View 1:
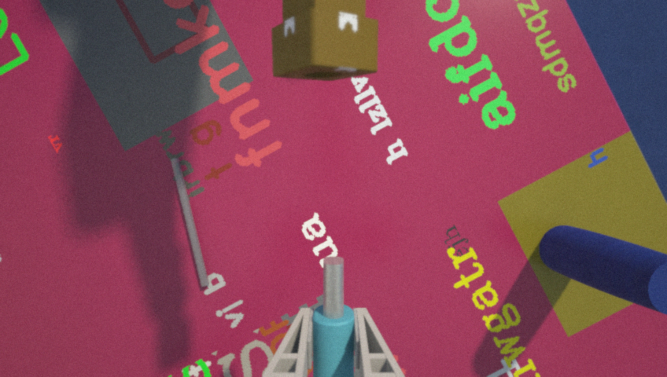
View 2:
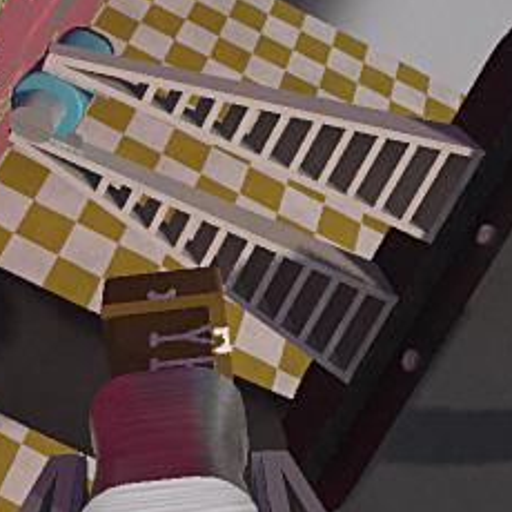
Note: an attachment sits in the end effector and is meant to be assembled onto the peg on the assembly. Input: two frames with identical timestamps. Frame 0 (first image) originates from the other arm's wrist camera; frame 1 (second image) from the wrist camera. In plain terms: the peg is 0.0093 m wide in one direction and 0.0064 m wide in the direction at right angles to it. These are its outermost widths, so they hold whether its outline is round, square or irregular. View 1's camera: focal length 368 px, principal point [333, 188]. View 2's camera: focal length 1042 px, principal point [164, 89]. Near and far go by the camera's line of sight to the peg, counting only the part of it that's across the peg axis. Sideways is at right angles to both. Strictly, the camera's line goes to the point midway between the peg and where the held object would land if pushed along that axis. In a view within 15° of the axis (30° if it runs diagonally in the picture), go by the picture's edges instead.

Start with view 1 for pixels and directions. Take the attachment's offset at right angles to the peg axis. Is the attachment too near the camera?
Yes
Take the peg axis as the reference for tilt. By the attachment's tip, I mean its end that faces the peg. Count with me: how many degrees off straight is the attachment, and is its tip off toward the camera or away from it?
4.3 degrees, away from the camera.
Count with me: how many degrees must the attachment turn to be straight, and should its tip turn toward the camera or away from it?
4.3 degrees, toward the camera.
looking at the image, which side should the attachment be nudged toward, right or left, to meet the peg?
right
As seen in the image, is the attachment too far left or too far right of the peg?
Too far left
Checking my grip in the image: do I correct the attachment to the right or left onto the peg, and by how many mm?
Right, 3 mm
